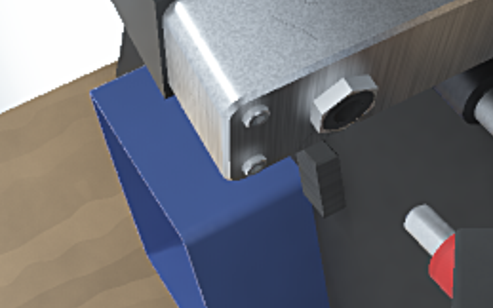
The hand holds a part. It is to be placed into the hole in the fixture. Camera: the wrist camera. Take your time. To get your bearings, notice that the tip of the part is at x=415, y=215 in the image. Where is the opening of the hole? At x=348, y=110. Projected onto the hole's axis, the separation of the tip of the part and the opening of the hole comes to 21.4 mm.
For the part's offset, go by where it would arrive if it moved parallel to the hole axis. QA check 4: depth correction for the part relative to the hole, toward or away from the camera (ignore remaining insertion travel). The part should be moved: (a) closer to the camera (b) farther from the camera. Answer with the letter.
a
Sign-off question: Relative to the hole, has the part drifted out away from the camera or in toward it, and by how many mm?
Out away from the camera, 2 mm
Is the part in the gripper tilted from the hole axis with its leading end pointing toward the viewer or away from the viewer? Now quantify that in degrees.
away, 20 degrees
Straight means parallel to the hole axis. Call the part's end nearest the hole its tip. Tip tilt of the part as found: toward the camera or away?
As found, the tip is tilted 20° away from the camera.
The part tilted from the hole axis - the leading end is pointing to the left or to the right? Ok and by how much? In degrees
left, 8 degrees
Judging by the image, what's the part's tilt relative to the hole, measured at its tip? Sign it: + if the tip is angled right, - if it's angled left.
-8°
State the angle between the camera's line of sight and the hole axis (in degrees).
67 degrees
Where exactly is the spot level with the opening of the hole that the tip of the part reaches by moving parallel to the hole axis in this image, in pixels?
x=347, y=116
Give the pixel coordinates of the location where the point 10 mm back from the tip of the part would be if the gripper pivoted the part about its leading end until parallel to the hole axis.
x=449, y=263
